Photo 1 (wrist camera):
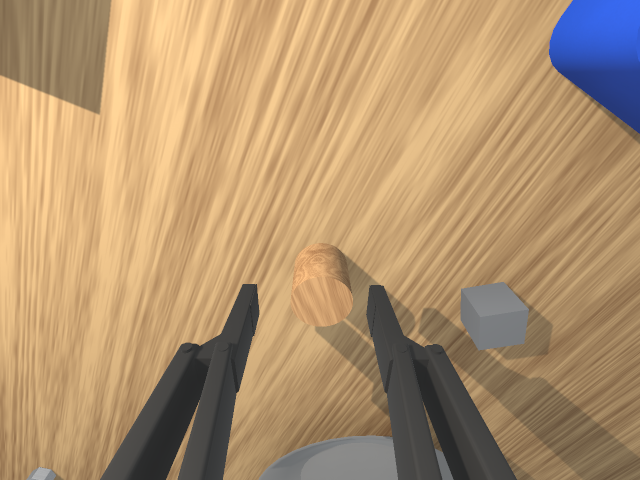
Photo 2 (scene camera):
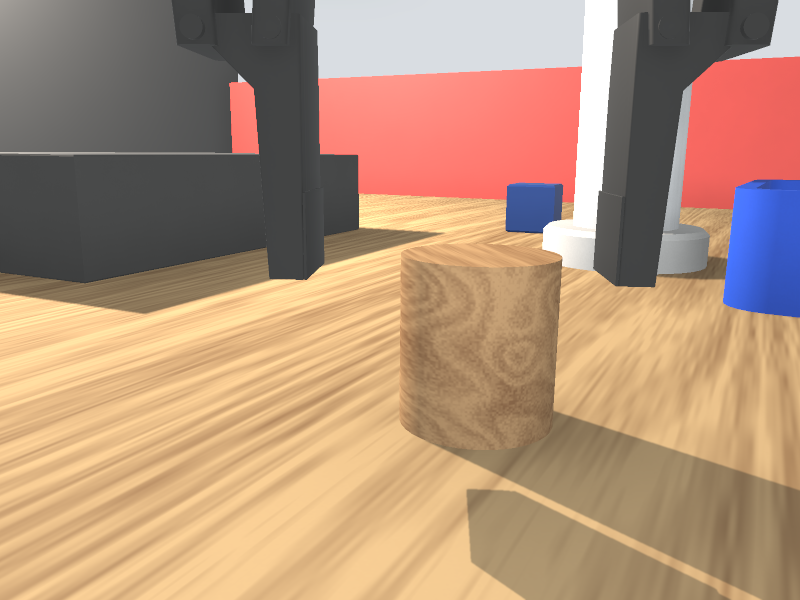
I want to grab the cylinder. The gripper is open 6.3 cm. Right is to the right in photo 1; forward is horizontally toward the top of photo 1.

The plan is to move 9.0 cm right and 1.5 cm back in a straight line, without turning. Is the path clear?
No
